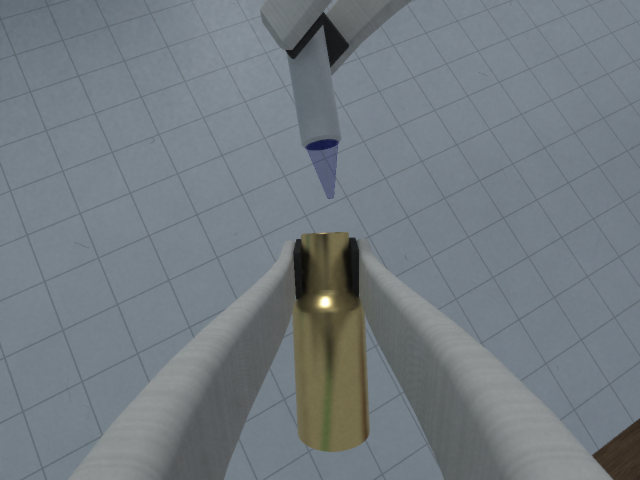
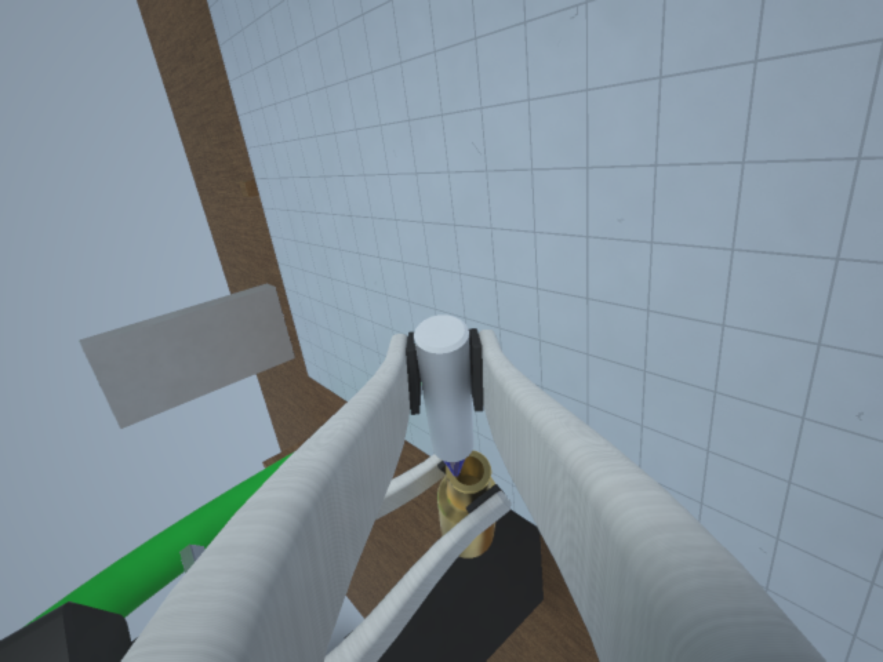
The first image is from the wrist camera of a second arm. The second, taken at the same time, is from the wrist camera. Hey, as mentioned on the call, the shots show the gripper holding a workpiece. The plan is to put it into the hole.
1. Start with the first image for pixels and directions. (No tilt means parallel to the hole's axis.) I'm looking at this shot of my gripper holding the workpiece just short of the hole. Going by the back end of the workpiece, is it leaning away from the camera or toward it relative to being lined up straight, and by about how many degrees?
Away from the camera, 2°
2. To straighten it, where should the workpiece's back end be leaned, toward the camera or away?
It should be leaned toward the camera.
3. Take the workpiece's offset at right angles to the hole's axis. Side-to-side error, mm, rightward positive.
3 mm
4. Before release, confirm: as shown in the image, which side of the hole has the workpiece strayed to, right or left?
Right
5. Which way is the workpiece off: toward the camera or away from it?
Toward the camera, 7 mm.
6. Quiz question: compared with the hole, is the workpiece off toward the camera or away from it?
Toward it
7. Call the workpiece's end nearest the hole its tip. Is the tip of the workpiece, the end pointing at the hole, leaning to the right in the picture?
Yes
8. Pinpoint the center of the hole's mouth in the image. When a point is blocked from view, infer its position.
(324, 232)
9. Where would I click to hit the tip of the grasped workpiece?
(330, 198)
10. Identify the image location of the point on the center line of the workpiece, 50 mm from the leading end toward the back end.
(306, 51)
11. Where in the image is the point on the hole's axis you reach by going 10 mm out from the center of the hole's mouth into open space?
(323, 204)
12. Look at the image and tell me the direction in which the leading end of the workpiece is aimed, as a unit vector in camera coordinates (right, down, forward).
[0.16, 0.99, -0.02]
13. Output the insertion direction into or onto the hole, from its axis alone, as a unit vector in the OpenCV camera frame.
[0.04, 1.00, 0.01]
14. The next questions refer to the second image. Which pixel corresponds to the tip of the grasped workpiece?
(455, 473)
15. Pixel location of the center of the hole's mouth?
(468, 470)
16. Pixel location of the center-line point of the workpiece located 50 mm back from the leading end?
(446, 379)
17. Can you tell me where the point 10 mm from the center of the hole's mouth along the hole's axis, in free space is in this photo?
(469, 458)
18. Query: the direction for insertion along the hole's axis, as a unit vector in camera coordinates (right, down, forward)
[0.03, 0.64, 0.77]
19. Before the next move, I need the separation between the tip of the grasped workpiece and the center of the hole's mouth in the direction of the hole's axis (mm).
11 mm
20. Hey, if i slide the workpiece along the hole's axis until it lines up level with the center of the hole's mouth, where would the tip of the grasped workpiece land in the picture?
(456, 486)
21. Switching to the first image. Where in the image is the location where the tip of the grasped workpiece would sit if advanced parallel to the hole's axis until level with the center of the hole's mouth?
(332, 232)
